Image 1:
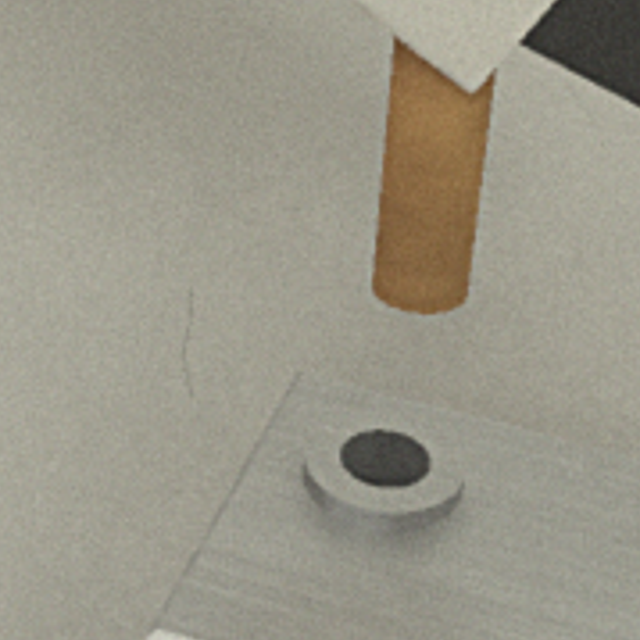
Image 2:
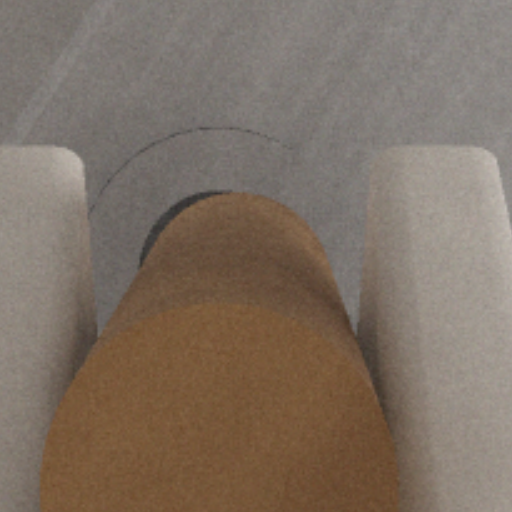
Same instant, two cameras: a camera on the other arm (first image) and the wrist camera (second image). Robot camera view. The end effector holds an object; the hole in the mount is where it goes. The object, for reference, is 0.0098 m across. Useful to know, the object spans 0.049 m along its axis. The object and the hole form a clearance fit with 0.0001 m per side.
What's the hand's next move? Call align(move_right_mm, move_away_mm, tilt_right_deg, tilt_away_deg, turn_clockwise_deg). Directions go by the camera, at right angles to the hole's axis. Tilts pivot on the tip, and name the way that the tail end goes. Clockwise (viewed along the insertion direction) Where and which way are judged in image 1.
align(-1.1, -0.5, 2, -3, 0)
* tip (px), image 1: [419, 289]
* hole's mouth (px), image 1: [385, 458]
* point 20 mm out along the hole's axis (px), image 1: [406, 306]
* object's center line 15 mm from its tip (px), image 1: [434, 154]
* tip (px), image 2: [238, 289]
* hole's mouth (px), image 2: [218, 271]
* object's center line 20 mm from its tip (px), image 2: [233, 342]
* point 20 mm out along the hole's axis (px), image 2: [236, 309]
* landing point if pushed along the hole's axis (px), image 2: [218, 251]
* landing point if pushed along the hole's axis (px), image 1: [395, 457]
